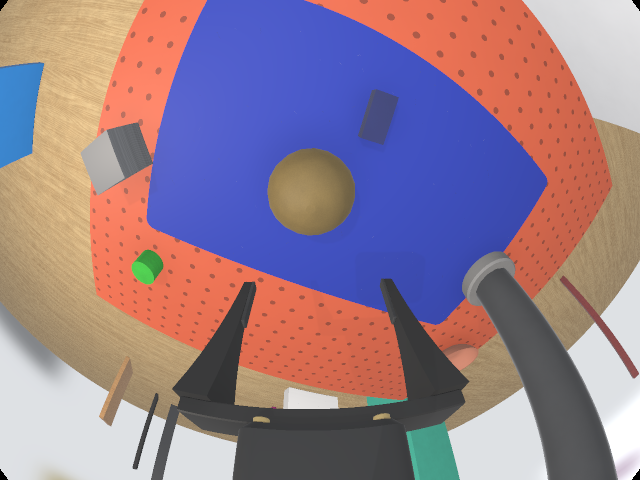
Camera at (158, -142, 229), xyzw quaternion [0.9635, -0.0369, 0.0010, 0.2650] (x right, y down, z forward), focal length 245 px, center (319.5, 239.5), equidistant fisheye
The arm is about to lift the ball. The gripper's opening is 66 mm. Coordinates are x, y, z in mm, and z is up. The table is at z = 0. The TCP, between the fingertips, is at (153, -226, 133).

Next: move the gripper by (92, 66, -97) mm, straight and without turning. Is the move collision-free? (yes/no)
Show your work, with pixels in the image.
Path of the gripper's tip: (318, 284) to (423, 130)
Height above the table: 133 mm to 36 mm
Nothing is in the way.
Answer: yes
